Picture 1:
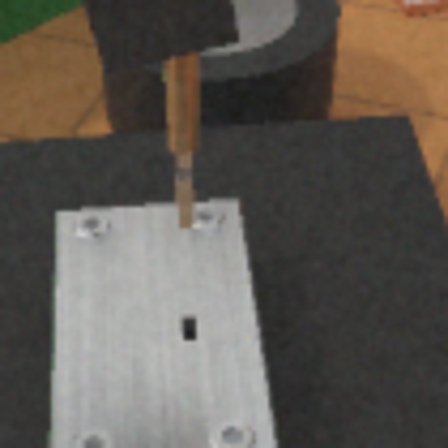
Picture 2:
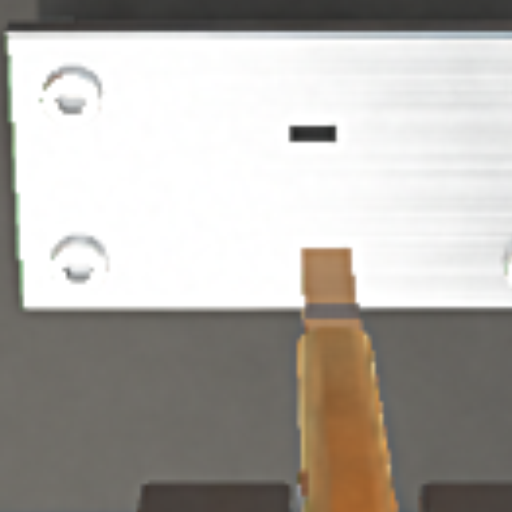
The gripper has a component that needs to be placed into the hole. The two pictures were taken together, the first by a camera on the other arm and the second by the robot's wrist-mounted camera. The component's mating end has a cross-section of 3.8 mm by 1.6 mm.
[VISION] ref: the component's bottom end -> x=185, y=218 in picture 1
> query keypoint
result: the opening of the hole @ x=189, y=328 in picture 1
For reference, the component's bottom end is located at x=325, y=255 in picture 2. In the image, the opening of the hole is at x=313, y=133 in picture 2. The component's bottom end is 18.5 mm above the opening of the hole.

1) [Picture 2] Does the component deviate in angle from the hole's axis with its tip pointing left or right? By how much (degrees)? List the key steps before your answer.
Tip at x=325, y=255
20 mm back along its center line: x=342, y=434
If it were straight, that would be at x=342, y=434
The difference has a component of 0.0 px left
At about 15.69 px/mm, that's 0.0 / 15.69 = 0.0 mm
Its tail end leans asin(0.0 / 20) = 0° that way
=> 0°
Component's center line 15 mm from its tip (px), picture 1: x=182, y=110
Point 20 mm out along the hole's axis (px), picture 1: x=185, y=208
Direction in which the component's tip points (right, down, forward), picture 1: [0.05, 0.65, 0.76]
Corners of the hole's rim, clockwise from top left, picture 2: x=289, y=123, x=338, y=123, x=337, y=142, x=289, y=142
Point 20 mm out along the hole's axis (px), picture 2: x=326, y=267
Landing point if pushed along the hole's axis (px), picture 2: x=313, y=133
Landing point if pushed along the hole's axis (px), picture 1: x=189, y=328

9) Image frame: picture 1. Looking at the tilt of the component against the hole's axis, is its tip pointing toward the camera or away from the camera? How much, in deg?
0°
